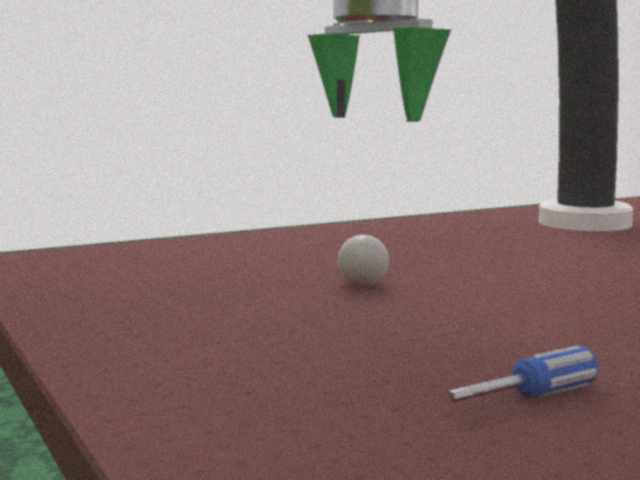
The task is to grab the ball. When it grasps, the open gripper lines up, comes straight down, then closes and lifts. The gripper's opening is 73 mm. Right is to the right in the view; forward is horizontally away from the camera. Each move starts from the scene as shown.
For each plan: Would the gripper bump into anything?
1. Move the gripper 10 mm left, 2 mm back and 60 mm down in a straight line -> No.
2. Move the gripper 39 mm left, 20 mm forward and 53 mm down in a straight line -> No.
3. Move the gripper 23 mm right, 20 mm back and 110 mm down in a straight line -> Yes.
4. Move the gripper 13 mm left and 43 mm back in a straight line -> No.
